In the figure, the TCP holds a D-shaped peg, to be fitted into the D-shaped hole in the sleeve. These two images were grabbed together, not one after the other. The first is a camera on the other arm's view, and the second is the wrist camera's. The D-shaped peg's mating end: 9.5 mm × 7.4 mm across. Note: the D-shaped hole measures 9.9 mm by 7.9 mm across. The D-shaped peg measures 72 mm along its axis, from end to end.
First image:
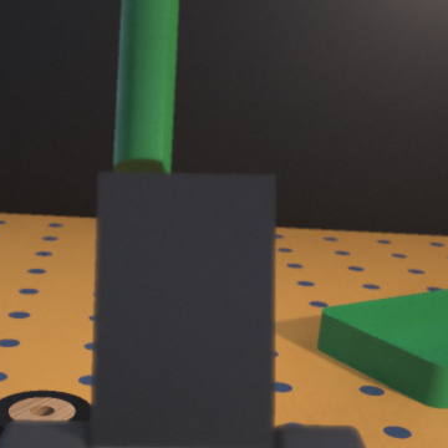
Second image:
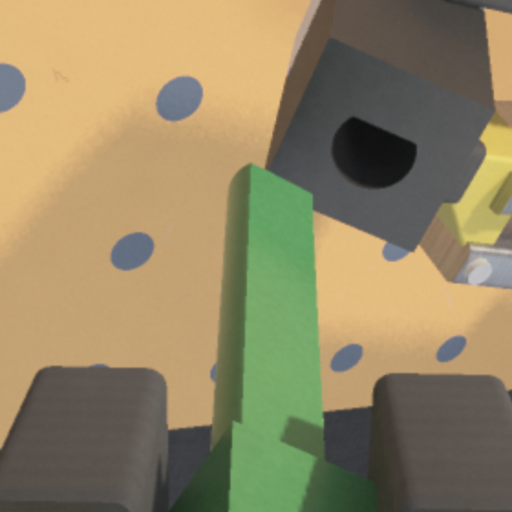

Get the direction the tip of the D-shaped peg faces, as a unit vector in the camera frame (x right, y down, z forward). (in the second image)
[0.00, -0.61, 0.79]

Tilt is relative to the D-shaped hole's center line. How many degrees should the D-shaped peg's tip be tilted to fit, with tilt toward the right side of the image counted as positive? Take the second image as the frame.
6°

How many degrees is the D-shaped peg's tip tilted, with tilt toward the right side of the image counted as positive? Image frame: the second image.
-6°

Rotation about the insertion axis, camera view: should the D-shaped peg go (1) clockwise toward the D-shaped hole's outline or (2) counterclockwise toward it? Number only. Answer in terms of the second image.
2

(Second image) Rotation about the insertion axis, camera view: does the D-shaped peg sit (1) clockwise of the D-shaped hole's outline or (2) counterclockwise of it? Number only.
1

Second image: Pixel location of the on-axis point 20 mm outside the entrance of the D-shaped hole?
(367, 237)

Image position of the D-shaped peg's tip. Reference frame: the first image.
(147, 171)

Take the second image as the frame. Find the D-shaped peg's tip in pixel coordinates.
(269, 197)

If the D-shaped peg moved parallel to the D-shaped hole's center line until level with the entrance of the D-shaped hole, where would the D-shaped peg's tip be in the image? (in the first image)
(145, 238)

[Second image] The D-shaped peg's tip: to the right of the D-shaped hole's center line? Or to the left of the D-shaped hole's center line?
left

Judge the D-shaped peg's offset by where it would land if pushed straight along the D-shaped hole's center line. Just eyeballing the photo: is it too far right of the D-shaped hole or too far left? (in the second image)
It's too far left.

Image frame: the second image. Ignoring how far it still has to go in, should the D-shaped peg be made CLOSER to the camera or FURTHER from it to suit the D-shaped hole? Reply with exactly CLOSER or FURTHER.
CLOSER

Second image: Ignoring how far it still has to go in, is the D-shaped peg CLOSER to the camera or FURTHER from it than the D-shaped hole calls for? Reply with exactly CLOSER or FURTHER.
FURTHER

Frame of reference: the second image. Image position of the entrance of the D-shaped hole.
(373, 150)

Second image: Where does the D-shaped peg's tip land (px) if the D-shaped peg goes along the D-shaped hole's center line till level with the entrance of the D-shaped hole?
(278, 157)

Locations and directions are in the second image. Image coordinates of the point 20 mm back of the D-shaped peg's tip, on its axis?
(268, 295)

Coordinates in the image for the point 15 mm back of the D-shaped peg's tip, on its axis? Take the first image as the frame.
(152, 66)

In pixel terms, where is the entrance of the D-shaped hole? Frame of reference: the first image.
(186, 210)
